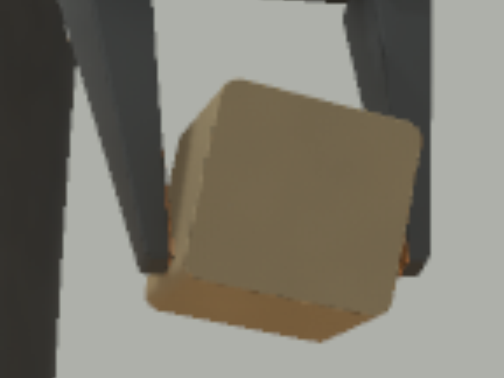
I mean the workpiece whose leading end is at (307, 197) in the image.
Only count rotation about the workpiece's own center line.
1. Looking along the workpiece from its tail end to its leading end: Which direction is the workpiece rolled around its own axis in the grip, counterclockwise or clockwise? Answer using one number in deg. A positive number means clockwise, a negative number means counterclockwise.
-12.2
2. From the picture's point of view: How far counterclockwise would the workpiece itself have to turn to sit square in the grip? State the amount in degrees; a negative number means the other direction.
12.2
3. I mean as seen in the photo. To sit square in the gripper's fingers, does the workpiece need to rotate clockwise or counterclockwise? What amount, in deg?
12.2° counterclockwise
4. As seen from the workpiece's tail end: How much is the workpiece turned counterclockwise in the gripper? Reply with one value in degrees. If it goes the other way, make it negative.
12.2
